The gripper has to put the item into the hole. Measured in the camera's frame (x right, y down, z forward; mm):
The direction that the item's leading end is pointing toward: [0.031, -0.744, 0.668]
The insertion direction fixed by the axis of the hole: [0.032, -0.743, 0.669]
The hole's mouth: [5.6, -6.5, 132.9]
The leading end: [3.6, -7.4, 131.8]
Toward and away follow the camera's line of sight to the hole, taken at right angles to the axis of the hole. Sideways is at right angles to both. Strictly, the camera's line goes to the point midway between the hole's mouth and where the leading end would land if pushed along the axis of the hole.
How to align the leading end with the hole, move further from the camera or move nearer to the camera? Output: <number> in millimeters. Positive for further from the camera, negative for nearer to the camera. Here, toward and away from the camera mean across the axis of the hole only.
+1
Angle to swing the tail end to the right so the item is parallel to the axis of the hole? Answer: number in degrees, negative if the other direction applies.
0
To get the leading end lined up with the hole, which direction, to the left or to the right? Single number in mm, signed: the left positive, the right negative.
-2
